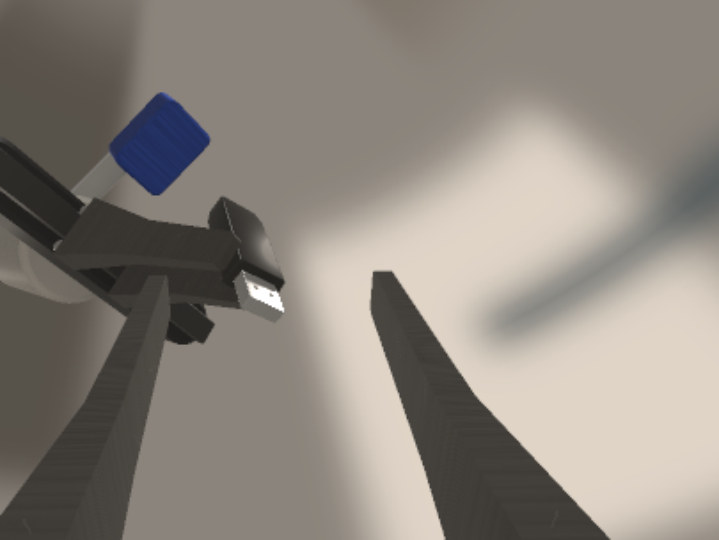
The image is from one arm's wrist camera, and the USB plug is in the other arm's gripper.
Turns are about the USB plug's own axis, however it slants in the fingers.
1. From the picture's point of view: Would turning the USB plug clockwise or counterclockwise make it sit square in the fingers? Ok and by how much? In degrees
16 deg clockwise
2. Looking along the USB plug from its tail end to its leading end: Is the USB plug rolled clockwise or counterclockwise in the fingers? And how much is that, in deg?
16 deg clockwise
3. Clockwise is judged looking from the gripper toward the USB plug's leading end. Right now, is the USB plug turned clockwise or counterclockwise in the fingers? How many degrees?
16 deg clockwise
